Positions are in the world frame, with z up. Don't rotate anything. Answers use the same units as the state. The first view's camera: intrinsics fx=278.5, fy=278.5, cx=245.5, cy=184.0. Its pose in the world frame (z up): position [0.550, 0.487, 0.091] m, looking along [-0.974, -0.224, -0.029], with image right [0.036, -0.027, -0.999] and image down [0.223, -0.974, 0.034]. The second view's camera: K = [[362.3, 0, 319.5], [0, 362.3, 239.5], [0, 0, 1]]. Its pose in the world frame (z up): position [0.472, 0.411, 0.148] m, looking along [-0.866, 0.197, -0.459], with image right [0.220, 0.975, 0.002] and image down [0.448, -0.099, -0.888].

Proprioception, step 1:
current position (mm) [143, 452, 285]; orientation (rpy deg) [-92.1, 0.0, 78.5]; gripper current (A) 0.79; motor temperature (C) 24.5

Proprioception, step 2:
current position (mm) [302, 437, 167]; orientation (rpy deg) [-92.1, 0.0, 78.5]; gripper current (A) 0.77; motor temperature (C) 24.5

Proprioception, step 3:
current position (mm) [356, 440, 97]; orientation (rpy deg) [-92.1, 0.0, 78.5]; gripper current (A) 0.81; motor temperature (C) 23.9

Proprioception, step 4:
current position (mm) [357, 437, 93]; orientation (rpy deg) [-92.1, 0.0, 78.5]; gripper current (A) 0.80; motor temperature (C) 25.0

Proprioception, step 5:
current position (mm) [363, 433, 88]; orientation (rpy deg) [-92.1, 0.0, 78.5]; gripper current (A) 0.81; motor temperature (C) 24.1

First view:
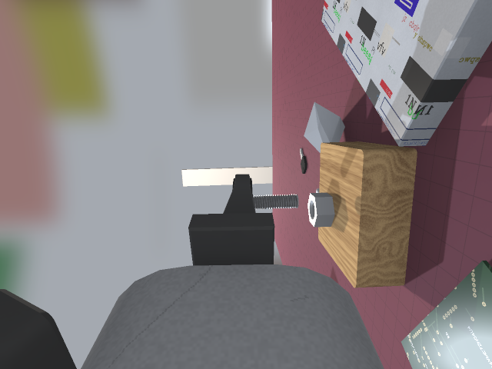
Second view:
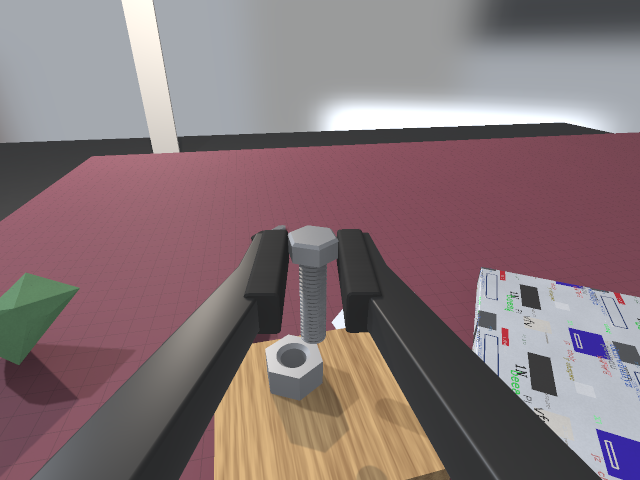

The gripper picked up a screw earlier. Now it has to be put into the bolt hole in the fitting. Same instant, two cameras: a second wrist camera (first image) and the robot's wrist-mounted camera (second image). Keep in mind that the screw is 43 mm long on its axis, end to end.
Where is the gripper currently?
[363, 433, 88]
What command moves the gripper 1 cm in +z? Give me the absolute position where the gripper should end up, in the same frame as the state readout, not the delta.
[363, 433, 98]
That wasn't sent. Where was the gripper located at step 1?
[143, 452, 285]
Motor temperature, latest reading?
24.1 C
